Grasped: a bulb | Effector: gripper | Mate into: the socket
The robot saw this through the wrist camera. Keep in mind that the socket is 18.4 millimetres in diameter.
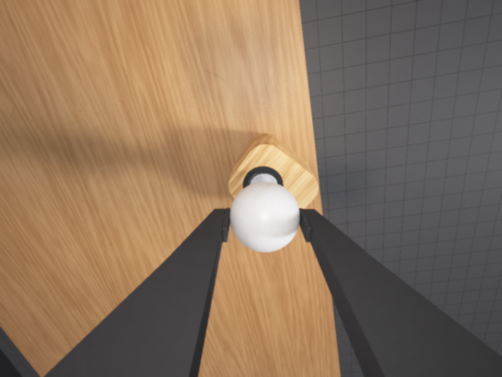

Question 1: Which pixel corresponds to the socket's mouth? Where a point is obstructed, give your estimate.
[263, 186]

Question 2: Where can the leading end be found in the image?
[264, 186]

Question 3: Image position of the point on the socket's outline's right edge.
[278, 185]

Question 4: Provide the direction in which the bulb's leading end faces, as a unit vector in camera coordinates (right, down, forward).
[0.03, -0.39, 0.92]

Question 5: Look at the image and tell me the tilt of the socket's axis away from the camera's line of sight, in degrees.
22°

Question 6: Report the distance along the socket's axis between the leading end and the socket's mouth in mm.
0.2 mm

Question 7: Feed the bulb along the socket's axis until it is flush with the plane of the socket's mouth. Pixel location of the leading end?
[264, 186]

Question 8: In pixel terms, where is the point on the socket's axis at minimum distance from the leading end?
[263, 186]

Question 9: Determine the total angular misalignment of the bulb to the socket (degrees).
0°
